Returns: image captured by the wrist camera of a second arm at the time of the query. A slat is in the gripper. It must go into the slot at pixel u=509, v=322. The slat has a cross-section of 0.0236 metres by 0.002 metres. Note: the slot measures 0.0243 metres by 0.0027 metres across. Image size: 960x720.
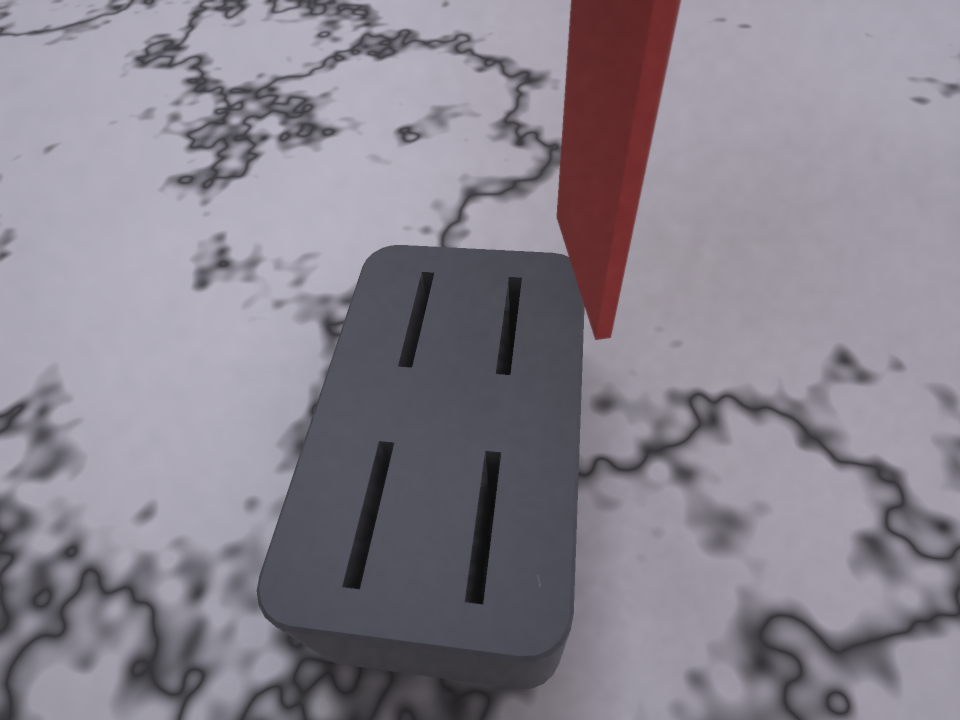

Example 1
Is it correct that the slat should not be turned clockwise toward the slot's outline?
No

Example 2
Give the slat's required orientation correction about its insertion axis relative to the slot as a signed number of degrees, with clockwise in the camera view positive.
15.0°

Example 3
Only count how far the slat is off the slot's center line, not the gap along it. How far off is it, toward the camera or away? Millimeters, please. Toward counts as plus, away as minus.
+14.0 mm

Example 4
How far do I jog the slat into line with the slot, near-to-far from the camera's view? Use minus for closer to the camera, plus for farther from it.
+14.0 mm

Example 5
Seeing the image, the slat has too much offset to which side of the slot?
The right
